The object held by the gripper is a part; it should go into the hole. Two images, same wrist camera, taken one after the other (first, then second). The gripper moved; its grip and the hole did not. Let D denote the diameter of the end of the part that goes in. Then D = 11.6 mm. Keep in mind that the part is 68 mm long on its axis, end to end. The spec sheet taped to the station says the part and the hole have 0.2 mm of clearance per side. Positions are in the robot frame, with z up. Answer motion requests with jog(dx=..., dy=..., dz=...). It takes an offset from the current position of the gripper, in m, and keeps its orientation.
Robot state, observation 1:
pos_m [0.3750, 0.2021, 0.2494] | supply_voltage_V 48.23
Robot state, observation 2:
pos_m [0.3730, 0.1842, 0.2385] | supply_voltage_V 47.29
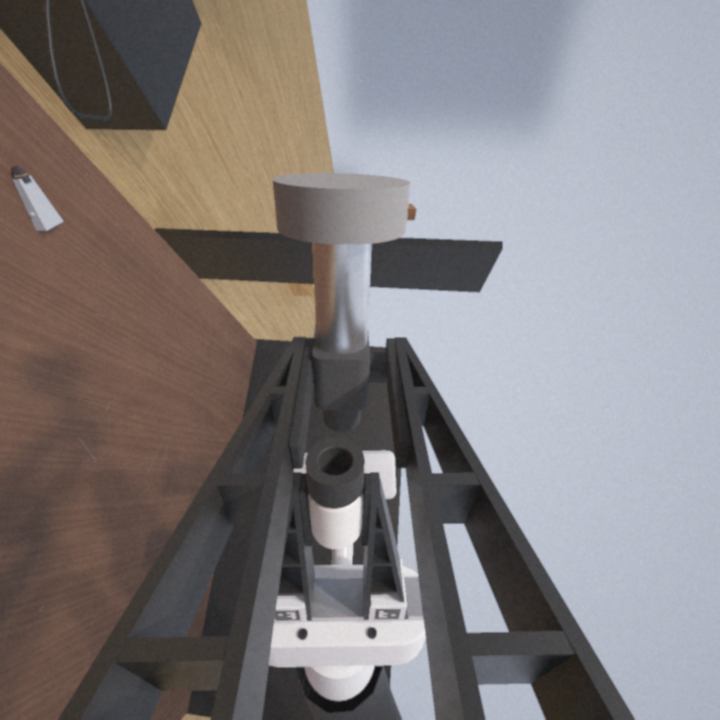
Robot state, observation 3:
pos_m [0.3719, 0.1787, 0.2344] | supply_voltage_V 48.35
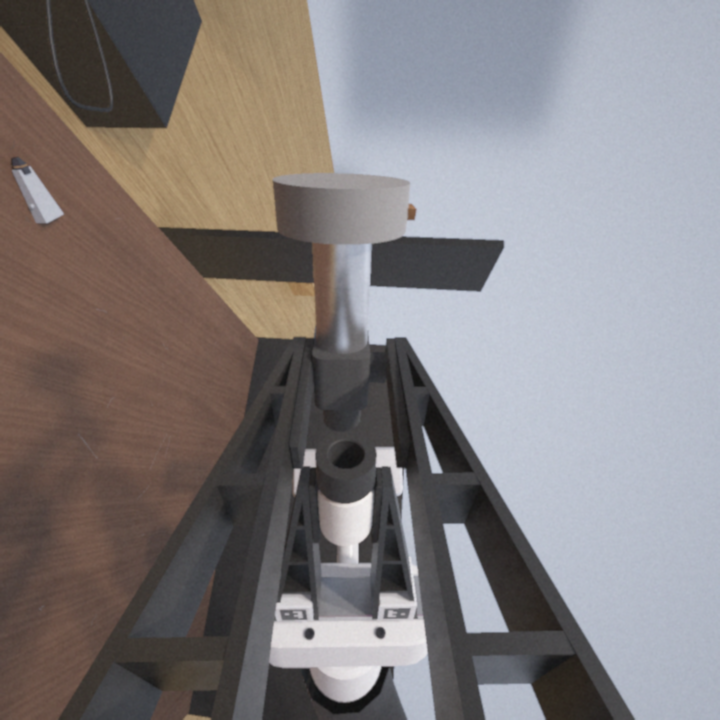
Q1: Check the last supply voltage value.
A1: 48.35 V
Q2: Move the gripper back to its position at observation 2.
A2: jog(dx=0.0011, dy=0.0055, dz=0.0041)
